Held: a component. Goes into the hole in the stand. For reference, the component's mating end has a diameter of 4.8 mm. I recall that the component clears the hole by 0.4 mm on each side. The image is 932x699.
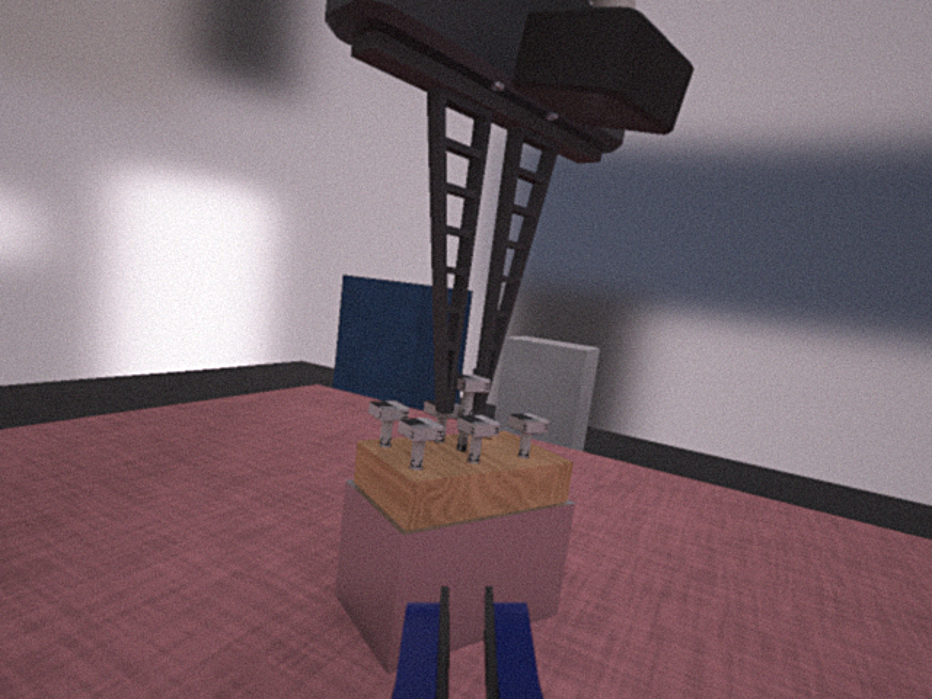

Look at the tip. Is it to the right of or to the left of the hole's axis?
Left
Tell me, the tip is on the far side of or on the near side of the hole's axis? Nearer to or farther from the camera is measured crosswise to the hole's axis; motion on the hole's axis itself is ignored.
Near side
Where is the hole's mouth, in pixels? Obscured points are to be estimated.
[486, 437]
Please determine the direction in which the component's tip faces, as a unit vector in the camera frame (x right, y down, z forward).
[-0.11, 0.99, 0.13]
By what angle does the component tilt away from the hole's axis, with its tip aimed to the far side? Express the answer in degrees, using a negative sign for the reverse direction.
-1
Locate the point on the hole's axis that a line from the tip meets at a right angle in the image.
[486, 437]
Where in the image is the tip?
[461, 450]
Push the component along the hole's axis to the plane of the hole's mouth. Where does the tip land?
[461, 450]
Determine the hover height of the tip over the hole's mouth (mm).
0
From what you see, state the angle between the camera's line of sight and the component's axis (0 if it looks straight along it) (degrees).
73
